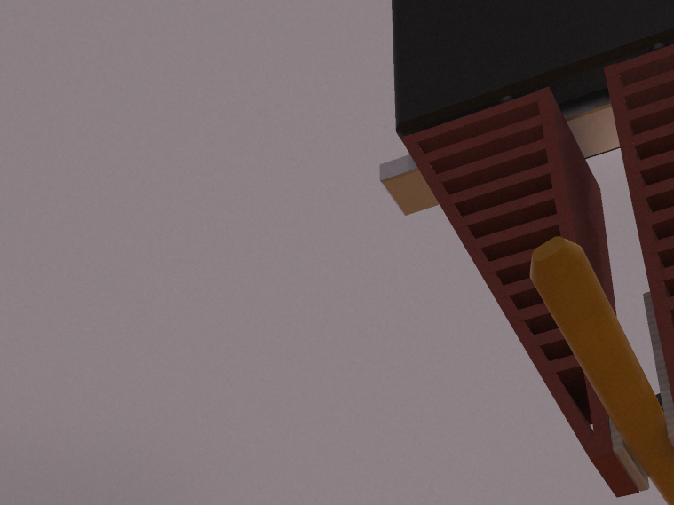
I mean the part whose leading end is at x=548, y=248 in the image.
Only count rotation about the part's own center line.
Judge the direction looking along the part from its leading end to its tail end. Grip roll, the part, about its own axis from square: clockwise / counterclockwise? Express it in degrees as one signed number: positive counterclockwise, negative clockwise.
21
